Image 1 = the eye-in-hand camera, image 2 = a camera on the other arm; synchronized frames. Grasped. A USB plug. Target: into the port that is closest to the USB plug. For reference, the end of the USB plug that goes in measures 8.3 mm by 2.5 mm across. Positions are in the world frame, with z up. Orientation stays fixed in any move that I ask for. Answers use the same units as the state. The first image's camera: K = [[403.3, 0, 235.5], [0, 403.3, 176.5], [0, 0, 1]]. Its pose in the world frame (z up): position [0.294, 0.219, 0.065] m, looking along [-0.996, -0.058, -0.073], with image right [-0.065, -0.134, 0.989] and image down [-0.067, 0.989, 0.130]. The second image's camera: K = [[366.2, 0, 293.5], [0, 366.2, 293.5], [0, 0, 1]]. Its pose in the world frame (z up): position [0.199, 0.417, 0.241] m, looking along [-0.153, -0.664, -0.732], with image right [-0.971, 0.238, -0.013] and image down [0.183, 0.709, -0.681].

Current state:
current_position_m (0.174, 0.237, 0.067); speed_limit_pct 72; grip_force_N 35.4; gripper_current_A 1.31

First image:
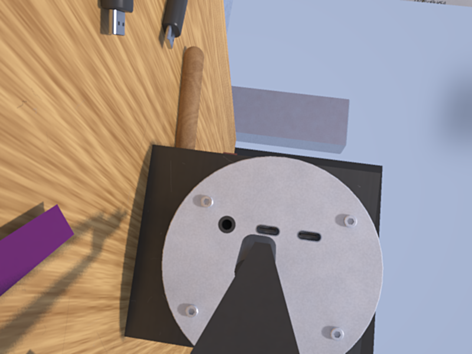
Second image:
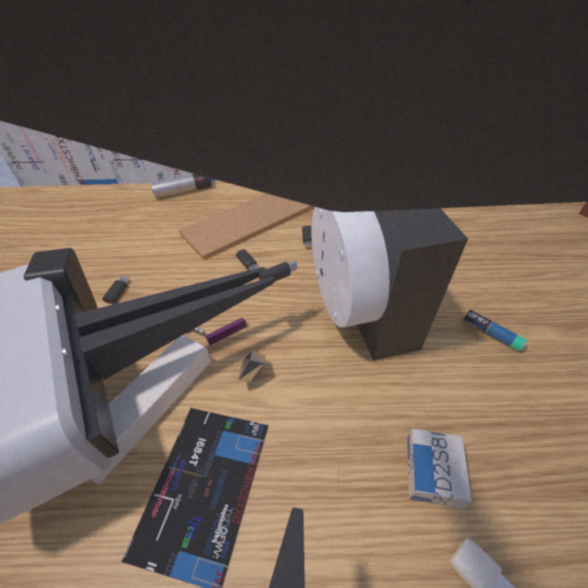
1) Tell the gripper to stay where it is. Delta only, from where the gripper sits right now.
(0.000, 0.000, 0.000)
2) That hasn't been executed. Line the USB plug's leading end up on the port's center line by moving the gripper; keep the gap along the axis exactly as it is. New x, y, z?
(0.174, 0.235, 0.070)
